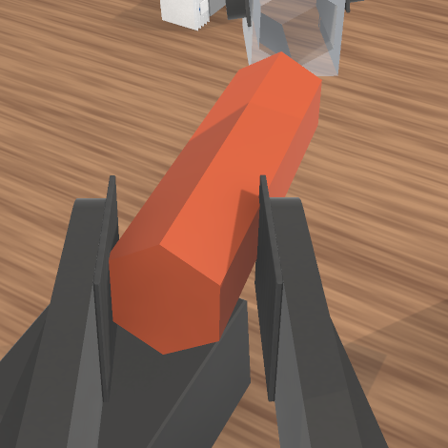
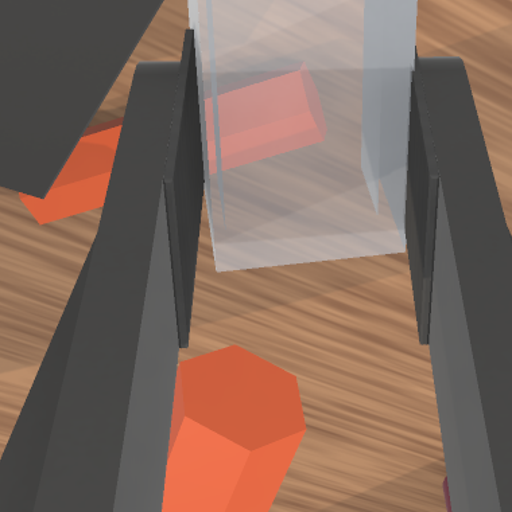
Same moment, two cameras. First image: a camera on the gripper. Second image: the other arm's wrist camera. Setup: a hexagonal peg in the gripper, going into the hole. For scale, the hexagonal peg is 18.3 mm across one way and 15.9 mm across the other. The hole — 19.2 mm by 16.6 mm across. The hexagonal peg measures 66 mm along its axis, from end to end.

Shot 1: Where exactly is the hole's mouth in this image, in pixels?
[297, 27]

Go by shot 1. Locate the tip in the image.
[278, 97]

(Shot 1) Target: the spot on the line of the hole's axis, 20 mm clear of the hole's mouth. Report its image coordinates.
[308, 61]

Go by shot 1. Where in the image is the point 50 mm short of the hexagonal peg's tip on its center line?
[197, 238]

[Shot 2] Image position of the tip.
[242, 395]

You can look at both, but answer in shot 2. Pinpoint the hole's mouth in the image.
[295, 198]

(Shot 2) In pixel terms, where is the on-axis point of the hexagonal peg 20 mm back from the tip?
[201, 496]

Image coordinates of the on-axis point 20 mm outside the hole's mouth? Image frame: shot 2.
[298, 330]

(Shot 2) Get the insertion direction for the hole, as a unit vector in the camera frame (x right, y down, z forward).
[-0.02, -0.83, -0.56]

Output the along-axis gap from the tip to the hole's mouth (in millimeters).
32 mm

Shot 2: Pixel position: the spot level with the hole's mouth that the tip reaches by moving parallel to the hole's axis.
[231, 191]

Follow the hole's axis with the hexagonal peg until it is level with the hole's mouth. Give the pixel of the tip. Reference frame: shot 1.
[265, 38]

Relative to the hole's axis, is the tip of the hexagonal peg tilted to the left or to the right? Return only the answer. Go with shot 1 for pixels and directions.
Right

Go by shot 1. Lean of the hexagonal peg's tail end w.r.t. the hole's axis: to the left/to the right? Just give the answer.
Left

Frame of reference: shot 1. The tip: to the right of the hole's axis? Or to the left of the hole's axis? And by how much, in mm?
Left, 7 mm
